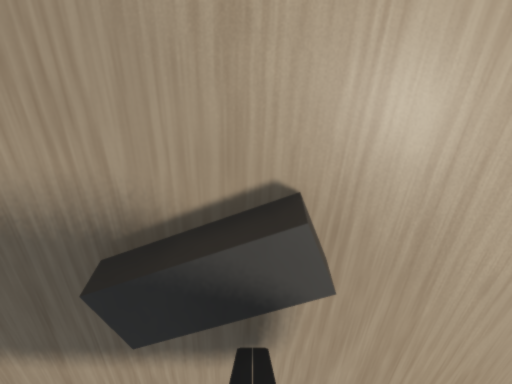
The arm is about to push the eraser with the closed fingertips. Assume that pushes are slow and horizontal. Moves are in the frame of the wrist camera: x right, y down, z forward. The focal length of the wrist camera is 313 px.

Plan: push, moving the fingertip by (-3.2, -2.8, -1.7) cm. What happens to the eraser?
It slides, and turns clockwise by about 30° (seen from above).

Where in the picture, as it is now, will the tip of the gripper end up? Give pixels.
(141, 286)

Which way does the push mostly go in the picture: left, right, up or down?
left
